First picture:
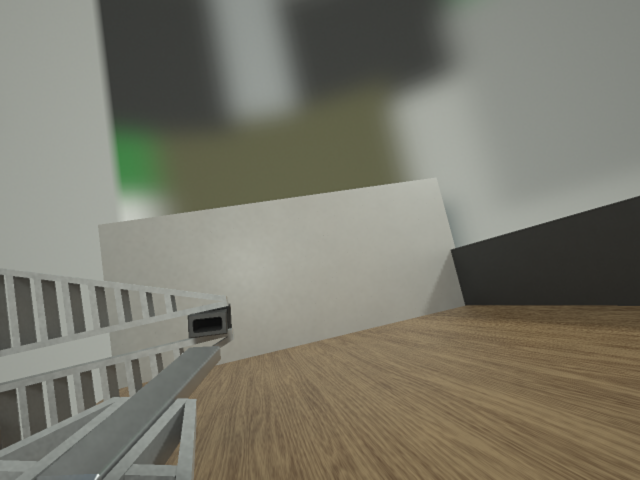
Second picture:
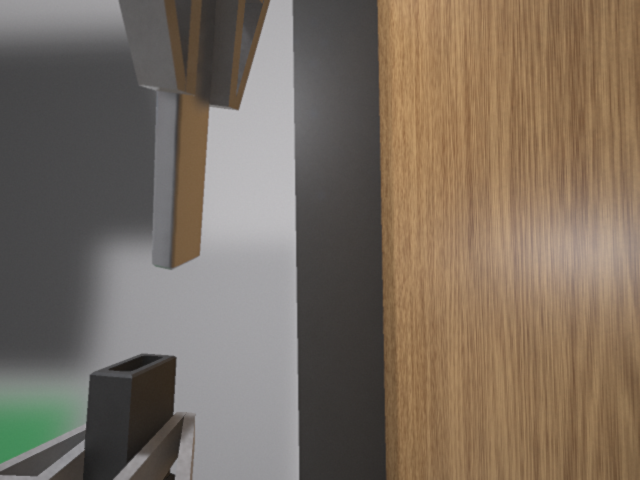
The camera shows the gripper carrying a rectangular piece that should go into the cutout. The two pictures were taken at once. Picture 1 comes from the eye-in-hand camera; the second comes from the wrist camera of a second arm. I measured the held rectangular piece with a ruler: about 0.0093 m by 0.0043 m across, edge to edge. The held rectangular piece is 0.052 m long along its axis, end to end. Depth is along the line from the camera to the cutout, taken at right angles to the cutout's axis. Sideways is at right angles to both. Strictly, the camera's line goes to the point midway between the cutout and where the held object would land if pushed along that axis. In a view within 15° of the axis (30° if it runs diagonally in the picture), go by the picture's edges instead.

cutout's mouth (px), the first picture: (207, 324)
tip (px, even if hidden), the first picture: (205, 353)
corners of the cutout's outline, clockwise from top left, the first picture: (192, 319), (222, 316), (222, 329), (193, 333)
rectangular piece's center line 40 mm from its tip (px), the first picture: (118, 440)
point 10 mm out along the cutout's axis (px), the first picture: (205, 327)
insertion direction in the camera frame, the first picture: [-0.25, 0.16, 0.95]
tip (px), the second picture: (177, 261)
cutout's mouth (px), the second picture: (137, 362)
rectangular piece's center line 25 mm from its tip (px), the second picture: (184, 118)
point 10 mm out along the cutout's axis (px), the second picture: (141, 307)
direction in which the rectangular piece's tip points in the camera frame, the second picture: [-0.15, 0.96, 0.24]
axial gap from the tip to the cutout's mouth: 18.5 mm
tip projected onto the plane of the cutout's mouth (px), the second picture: (171, 365)
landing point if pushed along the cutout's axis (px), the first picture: (209, 344)

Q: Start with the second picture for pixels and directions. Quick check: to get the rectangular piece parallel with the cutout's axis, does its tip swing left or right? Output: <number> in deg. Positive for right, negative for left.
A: -1

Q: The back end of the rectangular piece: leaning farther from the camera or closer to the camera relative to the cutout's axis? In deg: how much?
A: closer, 19 degrees

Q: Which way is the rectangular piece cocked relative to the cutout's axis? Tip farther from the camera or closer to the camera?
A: farther

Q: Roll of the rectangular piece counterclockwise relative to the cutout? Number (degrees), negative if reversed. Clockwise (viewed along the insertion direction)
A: -1

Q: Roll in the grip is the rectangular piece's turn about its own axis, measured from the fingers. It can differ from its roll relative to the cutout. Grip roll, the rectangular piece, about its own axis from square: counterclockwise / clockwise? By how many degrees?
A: counterclockwise, 4 degrees

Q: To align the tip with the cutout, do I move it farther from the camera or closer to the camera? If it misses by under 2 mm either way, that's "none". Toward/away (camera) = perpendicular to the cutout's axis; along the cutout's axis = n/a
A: farther

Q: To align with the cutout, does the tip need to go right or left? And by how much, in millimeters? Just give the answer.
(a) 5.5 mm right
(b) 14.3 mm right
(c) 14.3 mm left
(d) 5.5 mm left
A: d

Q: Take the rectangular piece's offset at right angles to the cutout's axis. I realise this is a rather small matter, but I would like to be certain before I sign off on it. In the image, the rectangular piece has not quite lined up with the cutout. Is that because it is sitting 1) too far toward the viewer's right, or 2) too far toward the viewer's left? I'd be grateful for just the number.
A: 1

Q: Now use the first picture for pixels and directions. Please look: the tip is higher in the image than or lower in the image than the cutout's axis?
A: lower

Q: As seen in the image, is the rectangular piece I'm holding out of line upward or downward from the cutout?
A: downward
